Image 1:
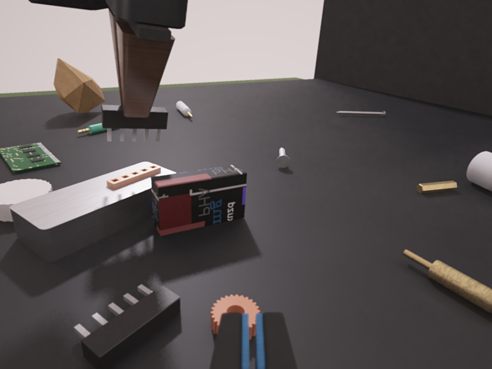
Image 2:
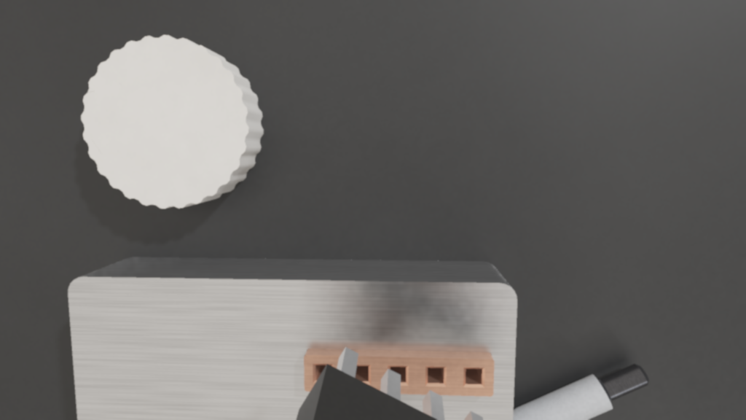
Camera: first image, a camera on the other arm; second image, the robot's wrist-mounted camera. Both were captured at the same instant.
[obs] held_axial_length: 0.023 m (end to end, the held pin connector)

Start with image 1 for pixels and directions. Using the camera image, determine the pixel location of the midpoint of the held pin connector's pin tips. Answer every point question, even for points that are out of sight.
[134, 140]
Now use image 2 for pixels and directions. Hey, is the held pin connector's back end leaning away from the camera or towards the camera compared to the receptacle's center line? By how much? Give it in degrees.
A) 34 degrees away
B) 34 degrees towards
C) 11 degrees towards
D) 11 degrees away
D
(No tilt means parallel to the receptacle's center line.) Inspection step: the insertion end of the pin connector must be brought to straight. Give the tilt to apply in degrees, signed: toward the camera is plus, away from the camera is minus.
-11°
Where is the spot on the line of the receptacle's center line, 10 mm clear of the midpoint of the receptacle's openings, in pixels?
[397, 399]
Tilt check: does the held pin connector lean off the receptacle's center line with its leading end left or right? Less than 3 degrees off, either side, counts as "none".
none
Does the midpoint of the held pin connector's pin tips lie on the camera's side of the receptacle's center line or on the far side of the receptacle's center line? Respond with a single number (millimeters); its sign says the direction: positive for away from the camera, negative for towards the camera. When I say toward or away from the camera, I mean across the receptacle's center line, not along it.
-5.6
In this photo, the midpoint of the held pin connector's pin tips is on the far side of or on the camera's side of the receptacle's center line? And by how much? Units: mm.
Camera's side, 5.6 mm
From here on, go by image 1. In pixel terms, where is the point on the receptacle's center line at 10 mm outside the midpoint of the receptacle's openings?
[134, 159]
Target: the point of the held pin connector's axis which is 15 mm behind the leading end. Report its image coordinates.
[135, 120]
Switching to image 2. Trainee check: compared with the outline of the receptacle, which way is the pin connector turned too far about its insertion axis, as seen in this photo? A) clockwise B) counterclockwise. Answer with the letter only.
A
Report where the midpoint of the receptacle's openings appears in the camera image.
[398, 375]
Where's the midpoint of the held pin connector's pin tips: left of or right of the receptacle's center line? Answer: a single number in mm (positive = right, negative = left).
+6.2
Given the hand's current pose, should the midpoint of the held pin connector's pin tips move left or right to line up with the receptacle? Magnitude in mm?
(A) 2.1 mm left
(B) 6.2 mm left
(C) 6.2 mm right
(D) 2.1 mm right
B
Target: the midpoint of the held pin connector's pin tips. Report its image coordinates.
[432, 398]
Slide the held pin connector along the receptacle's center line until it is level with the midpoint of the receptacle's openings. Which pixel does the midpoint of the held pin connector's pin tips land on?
[425, 348]
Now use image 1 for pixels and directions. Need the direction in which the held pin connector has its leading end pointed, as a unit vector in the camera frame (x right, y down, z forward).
[-0.20, 0.84, 0.51]
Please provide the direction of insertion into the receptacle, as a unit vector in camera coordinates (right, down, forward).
[-0.06, 0.91, 0.42]
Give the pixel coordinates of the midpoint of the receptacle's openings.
[135, 173]
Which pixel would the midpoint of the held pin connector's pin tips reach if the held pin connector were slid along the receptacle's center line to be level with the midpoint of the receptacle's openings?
[136, 168]
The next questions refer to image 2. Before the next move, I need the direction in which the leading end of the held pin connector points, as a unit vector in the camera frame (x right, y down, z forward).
[0.06, -0.30, 0.95]
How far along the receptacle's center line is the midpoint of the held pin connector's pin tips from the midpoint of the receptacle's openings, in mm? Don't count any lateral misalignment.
20.8 mm
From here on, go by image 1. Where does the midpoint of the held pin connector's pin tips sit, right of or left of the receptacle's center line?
Right
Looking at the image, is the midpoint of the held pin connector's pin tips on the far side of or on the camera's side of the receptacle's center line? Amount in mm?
Far side, 8.3 mm
